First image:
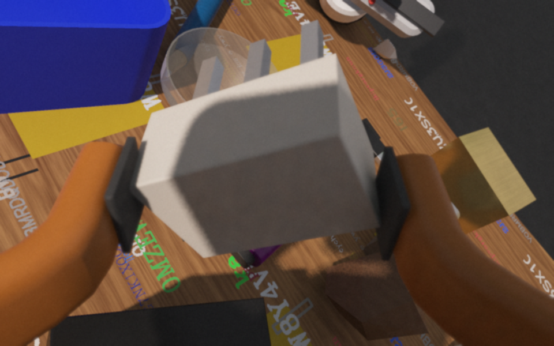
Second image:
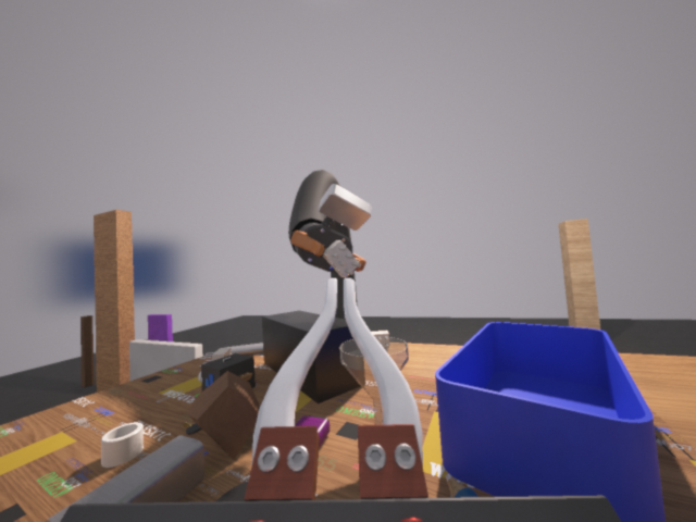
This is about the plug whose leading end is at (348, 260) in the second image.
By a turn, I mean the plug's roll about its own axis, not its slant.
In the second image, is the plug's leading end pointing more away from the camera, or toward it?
Toward
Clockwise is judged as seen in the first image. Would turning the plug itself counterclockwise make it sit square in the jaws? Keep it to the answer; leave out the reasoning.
No
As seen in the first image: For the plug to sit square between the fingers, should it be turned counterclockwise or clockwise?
Clockwise
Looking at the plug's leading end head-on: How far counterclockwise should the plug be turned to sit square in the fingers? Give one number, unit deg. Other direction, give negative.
+27
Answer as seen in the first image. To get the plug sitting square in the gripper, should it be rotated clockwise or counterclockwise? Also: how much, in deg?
27 degrees clockwise
